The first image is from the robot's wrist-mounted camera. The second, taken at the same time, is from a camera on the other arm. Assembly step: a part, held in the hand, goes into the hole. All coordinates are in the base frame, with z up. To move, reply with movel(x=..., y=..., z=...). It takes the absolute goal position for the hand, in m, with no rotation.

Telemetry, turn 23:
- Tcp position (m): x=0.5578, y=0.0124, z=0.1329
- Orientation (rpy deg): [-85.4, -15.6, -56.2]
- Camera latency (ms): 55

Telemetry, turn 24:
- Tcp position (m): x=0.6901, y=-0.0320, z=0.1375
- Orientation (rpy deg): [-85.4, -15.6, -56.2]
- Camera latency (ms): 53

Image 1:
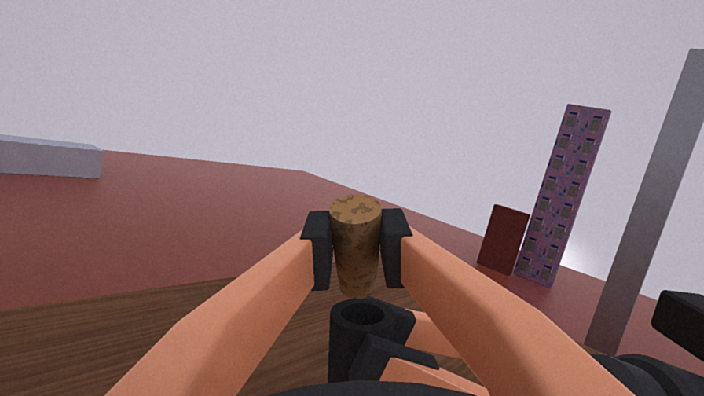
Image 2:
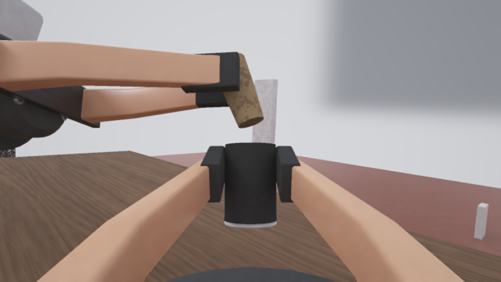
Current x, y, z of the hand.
x=0.6901, y=-0.0320, z=0.1375
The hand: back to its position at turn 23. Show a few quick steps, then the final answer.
Now at x=0.6901, y=-0.0320, z=0.1375
Move by x=-0.1323, y=0.0444, z=-0.0046
x: 0.6901 - 0.1323 = 0.5578
y: -0.0320 + 0.0444 = 0.0124
z: 0.1375 - 0.0046 = 0.1329
Final answer: movel(x=0.5578, y=0.0124, z=0.1329)
